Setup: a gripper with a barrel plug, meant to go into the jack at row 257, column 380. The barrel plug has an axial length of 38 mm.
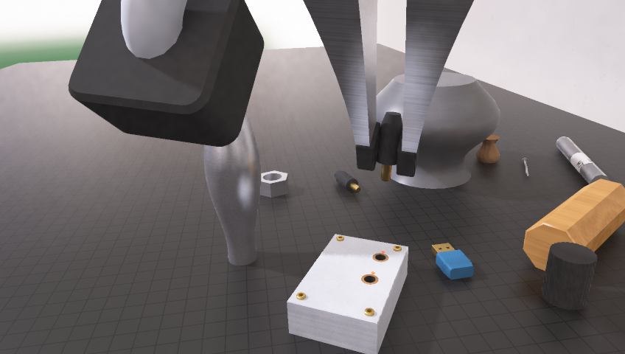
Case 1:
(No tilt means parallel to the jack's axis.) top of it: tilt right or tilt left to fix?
left
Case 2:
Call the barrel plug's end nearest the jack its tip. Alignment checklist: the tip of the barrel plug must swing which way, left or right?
right
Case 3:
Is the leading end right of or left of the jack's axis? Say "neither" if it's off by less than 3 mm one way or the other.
neither
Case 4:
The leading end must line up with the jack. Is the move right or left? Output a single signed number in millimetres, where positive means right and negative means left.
-1.5
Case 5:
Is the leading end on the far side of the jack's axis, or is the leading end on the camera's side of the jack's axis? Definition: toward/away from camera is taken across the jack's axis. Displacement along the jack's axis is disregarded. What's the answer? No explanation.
far side
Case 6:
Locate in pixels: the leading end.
(385, 180)
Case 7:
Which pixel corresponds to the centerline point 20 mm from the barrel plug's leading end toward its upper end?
(389, 146)
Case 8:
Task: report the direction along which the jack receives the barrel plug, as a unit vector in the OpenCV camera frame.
[0.04, 0.92, 0.38]
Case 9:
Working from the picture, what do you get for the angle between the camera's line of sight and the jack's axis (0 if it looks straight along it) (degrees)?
57
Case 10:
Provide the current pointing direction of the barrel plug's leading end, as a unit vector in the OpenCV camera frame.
[-0.06, 0.94, 0.35]
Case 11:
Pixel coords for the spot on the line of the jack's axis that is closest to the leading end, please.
(382, 189)
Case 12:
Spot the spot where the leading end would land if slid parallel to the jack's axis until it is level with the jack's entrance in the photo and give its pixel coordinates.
(383, 246)
